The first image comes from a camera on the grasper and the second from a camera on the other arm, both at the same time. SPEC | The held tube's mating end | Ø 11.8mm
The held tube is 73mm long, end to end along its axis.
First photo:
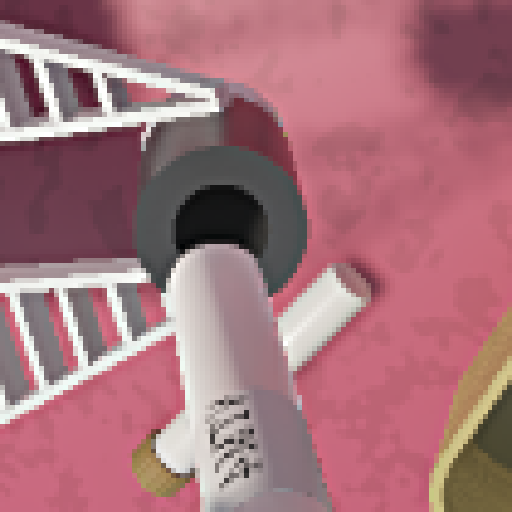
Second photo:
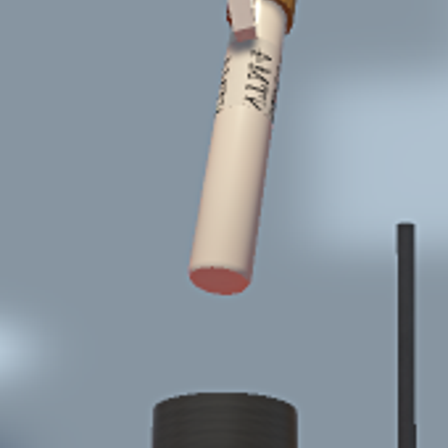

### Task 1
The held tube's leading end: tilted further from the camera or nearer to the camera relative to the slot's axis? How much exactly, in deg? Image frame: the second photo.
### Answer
3 degrees nearer

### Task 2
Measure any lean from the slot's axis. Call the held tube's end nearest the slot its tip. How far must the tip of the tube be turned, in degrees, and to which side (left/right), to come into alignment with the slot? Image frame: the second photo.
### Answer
7 degrees, right

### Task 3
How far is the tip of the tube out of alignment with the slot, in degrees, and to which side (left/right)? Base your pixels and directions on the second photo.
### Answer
7 degrees, left
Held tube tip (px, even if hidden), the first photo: (215, 282)
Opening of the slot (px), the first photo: (221, 230)
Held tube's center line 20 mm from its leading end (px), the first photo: (233, 361)
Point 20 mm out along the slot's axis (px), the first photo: (224, 279)
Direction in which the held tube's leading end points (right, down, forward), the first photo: [-0.15, -0.34, 0.93]
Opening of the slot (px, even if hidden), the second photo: (224, 412)
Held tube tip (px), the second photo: (218, 281)
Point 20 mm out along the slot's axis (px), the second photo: (226, 305)
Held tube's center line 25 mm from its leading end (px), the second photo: (236, 169)
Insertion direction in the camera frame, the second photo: [-0.01, 0.92, -0.38]
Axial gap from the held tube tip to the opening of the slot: 24.3 mm
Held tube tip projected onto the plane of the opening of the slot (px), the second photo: (216, 410)
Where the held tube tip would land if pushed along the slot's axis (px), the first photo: (212, 223)
